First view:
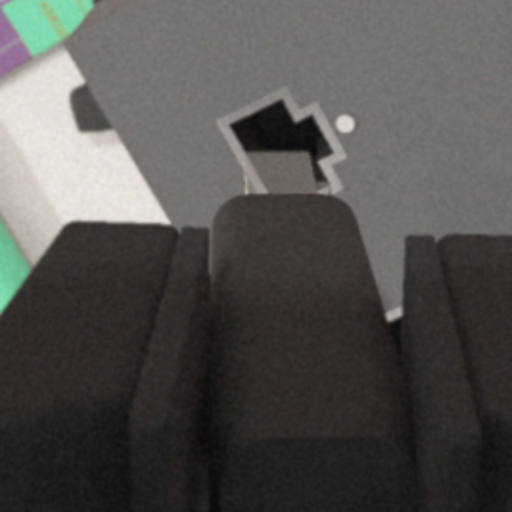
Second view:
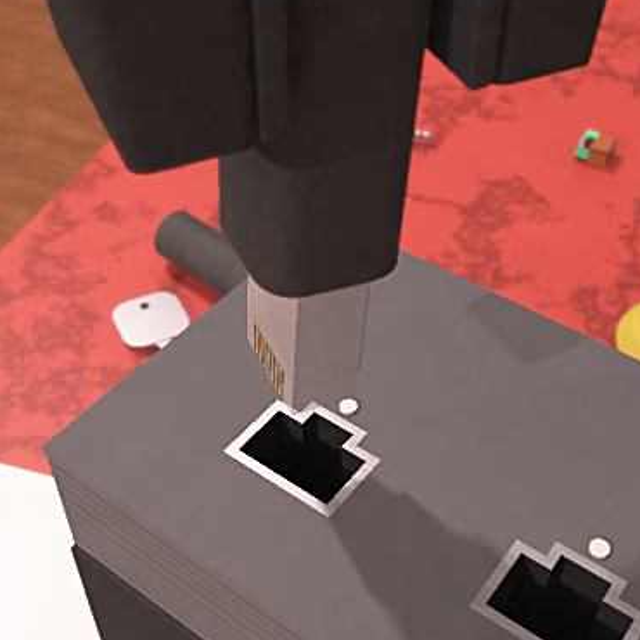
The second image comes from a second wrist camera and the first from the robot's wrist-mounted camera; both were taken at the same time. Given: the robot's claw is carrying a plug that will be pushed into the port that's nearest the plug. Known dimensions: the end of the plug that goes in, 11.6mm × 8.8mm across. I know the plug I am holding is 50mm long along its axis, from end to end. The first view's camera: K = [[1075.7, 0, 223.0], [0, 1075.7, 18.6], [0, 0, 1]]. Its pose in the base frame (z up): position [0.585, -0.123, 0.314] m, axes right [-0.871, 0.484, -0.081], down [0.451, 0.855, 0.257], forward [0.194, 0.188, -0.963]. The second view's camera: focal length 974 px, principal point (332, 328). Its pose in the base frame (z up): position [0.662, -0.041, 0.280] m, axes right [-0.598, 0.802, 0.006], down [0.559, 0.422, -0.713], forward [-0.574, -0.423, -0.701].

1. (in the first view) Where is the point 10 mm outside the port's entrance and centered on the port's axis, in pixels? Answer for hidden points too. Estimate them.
(277, 189)
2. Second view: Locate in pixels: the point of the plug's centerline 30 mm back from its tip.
(315, 88)
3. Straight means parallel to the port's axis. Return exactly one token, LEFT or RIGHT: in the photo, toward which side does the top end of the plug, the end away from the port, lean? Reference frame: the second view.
RIGHT
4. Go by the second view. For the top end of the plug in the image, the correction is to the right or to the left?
left
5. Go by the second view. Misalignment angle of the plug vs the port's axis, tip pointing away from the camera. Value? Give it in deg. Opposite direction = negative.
-4
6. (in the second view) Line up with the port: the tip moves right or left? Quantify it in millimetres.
0 mm
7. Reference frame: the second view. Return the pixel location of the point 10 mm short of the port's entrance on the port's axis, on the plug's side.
(300, 394)
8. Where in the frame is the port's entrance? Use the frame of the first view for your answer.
(279, 154)
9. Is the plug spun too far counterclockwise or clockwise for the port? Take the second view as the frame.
Clockwise
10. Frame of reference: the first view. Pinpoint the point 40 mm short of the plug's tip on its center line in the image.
(304, 429)
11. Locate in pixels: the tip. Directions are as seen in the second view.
(299, 368)
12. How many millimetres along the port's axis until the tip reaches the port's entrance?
14 mm
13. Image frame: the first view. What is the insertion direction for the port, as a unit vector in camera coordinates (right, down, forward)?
[0.08, -0.26, 0.96]
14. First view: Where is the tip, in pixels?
(275, 204)
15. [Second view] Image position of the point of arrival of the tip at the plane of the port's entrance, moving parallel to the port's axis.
(301, 455)
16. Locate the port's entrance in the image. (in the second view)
(301, 455)
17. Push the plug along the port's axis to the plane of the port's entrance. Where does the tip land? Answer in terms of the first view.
(279, 154)
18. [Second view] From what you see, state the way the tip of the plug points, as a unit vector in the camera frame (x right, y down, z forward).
[-0.06, 0.76, 0.65]
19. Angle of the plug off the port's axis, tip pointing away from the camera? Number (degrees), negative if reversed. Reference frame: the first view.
+3
